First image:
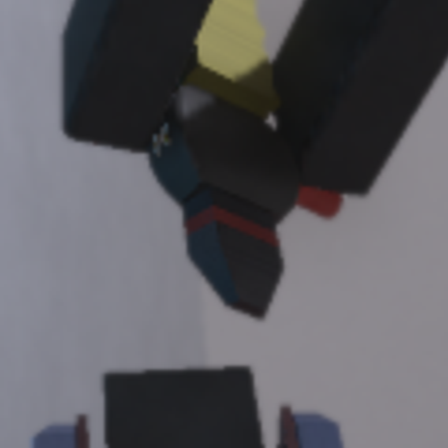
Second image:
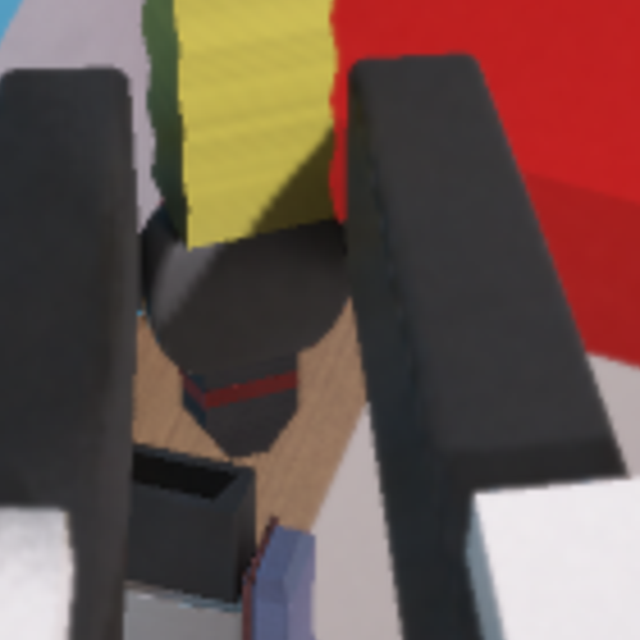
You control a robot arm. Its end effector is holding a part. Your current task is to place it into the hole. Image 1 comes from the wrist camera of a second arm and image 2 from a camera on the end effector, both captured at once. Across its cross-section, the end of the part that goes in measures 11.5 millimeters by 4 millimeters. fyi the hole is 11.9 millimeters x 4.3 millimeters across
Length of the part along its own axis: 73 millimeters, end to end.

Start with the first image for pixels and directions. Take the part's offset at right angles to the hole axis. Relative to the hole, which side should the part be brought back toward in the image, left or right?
Left

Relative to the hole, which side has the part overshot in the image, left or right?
Right

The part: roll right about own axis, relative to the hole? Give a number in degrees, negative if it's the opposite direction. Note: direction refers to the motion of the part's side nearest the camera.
35.1

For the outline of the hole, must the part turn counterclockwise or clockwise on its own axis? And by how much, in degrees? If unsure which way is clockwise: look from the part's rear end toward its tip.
clockwise, 35.1 degrees

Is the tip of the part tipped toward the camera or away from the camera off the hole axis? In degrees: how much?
away, 0.5 degrees

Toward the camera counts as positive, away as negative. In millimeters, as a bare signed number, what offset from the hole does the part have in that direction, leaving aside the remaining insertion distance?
1.2

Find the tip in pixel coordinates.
(249, 310)

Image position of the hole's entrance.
(177, 390)

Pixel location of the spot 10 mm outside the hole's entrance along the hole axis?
(169, 309)

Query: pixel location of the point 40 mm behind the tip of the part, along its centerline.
(206, 63)

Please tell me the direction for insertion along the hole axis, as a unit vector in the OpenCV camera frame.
[0.01, 0.57, -0.82]

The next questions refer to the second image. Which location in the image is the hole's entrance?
(177, 476)

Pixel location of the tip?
(247, 450)

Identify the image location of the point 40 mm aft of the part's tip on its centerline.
(237, 98)

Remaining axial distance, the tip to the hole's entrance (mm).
7.9 mm

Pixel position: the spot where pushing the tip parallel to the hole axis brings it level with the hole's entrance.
(248, 505)

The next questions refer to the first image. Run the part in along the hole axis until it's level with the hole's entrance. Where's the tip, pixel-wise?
(259, 375)
